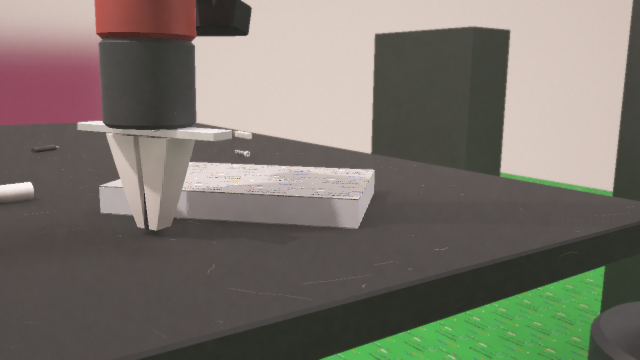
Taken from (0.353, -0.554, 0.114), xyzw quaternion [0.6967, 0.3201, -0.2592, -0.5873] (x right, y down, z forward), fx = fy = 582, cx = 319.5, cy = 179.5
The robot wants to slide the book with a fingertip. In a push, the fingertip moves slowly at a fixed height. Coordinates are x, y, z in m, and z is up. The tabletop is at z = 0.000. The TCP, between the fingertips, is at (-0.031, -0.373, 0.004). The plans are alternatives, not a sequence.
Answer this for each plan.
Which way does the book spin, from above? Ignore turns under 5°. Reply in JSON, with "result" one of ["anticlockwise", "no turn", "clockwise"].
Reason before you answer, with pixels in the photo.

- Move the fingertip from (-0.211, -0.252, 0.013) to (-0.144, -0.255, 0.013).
Center of mass: (250, 189)
Path: (183, 169) to (214, 178)
The line of the push goes through the center of mass.
The fingertip meets that side 49° from head-on, so it slides along it, and the force ends up right of the center of mass.
That turns it counterclockwise.
Answer: {"result": "anticlockwise"}

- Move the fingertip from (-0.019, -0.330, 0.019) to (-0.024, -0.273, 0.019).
Center of mass: (250, 189)
Path: (214, 203) to (271, 193)
Looking along the push, its line passes 0.051 m right of the center of mass.
Pushing on the right turns it counterclockwise.
Answer: {"result": "anticlockwise"}

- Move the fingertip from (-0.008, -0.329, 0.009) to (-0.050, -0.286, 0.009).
Center of mass: (250, 189)
Path: (223, 218) to (241, 201)
The line of the push goes through the center of mass.
That leaves almost no lever to turn it.
Answer: {"result": "no turn"}
